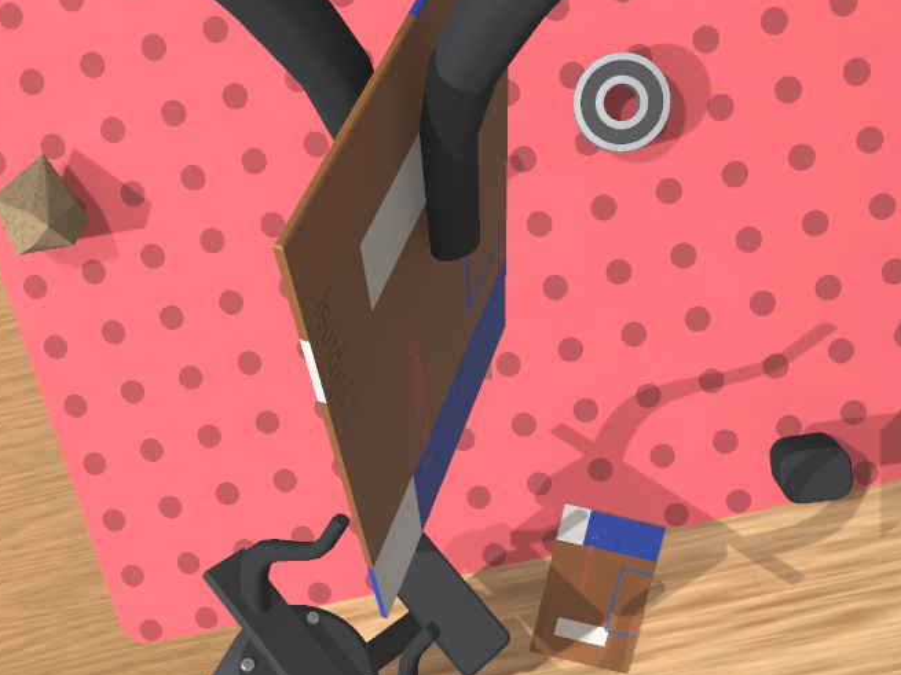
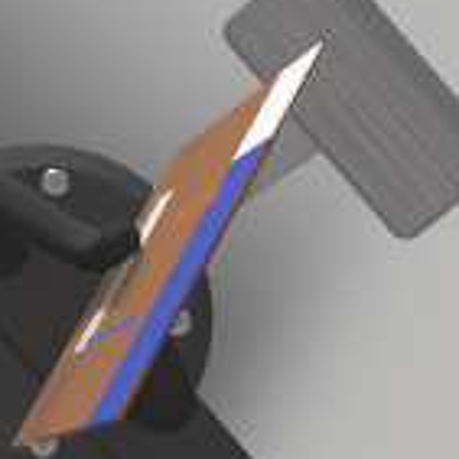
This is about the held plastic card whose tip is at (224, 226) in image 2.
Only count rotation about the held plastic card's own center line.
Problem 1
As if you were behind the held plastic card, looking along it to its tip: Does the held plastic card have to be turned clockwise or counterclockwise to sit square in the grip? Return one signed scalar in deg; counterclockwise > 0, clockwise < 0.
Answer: 19

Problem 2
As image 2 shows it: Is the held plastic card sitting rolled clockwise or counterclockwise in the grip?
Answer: counterclockwise

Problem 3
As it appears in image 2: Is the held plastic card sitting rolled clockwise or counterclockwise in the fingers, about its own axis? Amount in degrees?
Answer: counterclockwise, 19°
